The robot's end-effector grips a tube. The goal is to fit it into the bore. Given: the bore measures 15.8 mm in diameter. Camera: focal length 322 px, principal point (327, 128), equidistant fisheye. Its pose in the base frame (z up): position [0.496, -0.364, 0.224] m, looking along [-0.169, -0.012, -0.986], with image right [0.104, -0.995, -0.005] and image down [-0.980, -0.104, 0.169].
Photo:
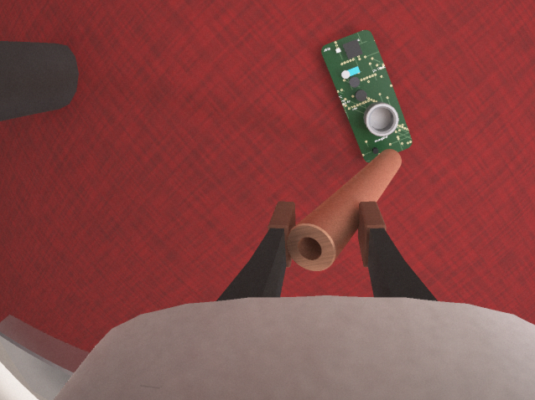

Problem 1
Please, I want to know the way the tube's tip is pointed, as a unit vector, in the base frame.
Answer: [-0.01, -0.36, -0.93]

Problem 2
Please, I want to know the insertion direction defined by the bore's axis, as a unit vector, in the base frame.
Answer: [0.00, 0.00, -1.00]

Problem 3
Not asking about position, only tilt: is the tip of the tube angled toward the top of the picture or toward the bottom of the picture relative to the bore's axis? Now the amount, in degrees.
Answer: 3° down

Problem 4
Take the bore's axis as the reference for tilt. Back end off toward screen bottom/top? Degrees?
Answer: Toward screen top, 3°
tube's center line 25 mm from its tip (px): (381, 169)

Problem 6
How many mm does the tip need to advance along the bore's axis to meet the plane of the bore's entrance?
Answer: Hard to tell when looking along the axis: about 1 to 23 mm. A look from the side would help.
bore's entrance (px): (382, 120)

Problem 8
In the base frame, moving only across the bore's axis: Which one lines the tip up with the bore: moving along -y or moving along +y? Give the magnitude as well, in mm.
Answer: 6.7 mm +y
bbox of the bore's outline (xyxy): [370, 108, 394, 132]
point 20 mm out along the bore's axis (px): (387, 124)

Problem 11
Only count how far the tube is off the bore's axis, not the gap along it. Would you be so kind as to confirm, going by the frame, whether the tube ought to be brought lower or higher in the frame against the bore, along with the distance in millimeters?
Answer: Higher, 25.0 mm

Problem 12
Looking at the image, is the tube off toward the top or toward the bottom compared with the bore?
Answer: It's off toward the bottom of the image.

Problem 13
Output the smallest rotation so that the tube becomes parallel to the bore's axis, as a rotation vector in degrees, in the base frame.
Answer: [21, -1, 0]
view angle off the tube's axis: 16°
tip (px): (389, 160)
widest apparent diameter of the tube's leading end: 24 px
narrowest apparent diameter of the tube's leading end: 23 px
